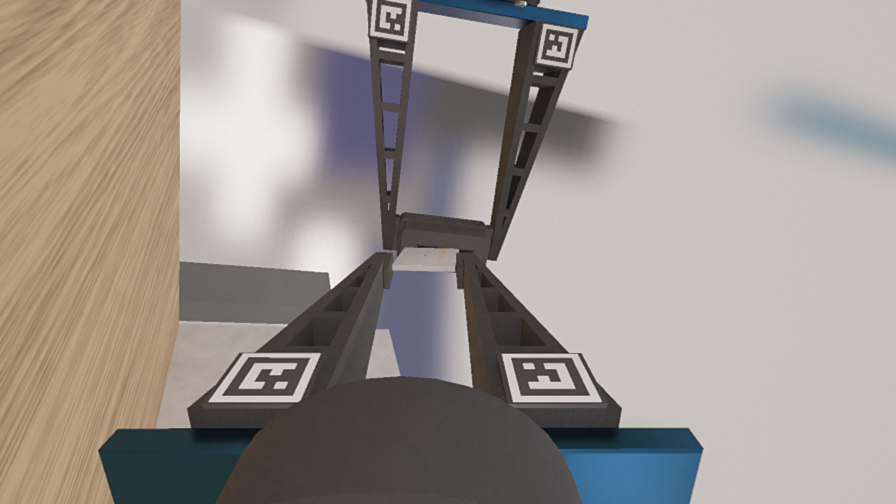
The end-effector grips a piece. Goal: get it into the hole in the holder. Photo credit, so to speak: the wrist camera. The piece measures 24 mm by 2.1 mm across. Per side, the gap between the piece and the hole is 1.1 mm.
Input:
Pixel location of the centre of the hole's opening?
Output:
(445, 252)
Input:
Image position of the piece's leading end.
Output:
(431, 250)
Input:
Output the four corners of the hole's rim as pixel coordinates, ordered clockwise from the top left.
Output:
(417, 245), (473, 251), (471, 260), (416, 254)
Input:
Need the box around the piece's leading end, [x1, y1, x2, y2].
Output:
[404, 247, 458, 253]
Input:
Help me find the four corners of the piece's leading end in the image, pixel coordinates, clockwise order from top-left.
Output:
(404, 247), (458, 248), (458, 253), (404, 252)
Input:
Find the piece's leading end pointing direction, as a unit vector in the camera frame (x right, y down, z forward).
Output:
[0.07, -0.23, 0.97]
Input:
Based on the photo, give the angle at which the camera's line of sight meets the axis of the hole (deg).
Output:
21°
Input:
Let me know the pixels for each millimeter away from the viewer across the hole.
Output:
2.0
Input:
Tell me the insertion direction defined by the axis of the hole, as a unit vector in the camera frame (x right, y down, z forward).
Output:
[-0.09, -0.35, 0.93]
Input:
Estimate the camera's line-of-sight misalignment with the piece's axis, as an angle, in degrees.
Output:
14°
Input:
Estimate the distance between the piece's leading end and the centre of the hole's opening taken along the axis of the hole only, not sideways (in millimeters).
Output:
8.7 mm
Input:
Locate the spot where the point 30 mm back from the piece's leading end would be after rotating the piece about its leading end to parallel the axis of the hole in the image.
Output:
(436, 276)
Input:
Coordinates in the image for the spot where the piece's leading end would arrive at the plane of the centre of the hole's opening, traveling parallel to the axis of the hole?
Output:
(430, 244)
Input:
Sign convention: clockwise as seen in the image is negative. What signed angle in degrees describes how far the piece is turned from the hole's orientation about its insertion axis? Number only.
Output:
7
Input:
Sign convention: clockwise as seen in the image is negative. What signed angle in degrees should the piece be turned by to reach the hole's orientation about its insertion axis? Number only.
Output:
-7
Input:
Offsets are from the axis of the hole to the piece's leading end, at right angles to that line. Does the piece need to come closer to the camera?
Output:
No.
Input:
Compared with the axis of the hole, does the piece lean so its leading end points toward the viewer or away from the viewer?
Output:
Away
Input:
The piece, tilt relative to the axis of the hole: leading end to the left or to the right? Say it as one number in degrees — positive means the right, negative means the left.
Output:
7
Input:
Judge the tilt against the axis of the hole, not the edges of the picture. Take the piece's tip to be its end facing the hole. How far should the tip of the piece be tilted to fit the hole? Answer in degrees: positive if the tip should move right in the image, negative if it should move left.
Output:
-7°
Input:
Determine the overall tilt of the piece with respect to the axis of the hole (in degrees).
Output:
12°
